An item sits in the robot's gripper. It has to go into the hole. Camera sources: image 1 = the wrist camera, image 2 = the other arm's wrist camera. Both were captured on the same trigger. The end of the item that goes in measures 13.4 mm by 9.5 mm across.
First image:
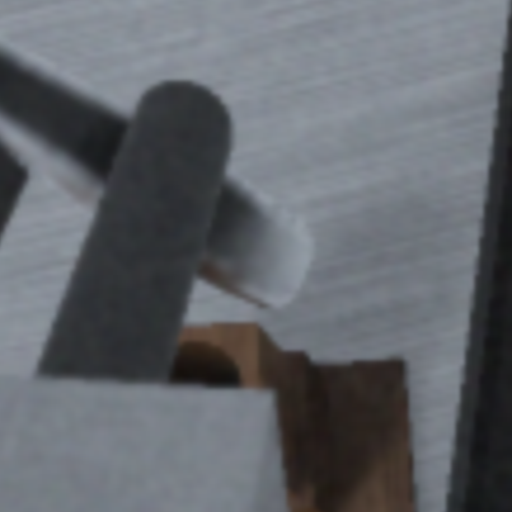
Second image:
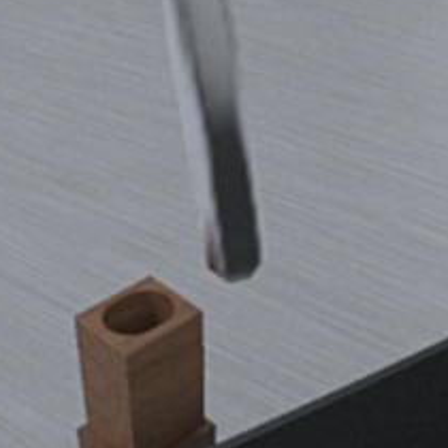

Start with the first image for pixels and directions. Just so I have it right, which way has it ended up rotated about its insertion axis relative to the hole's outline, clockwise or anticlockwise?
Clockwise
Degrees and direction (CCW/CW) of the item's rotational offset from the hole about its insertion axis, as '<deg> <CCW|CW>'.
26 CW
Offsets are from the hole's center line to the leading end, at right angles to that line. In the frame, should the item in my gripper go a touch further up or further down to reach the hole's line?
down
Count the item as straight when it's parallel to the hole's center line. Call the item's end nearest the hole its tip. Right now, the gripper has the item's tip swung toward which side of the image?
Right
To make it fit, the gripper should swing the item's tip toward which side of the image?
Left
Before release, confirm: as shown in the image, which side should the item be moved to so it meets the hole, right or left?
Left
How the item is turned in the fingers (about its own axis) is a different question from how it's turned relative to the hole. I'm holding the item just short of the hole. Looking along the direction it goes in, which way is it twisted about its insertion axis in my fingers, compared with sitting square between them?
Clockwise
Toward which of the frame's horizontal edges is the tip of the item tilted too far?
Toward the top edge
